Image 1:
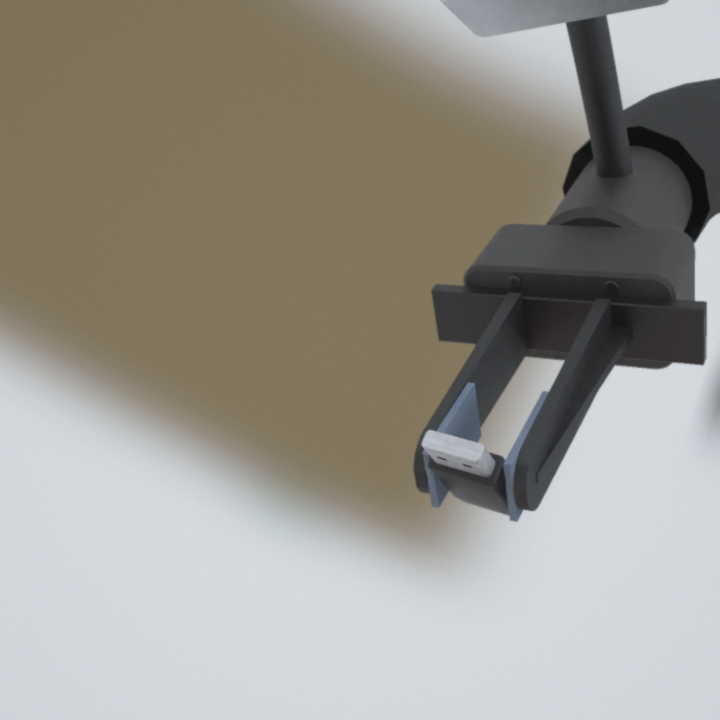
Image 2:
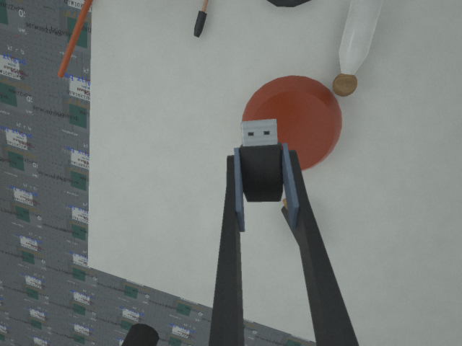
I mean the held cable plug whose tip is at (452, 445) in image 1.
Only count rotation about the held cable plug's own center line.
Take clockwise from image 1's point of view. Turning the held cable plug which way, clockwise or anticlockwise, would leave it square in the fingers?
Anticlockwise
